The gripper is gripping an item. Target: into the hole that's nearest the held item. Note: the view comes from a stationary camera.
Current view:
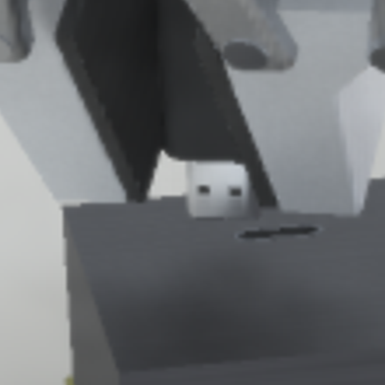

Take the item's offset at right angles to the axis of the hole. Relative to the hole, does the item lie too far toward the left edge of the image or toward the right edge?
It lies too far toward the left edge.
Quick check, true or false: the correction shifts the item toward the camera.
False
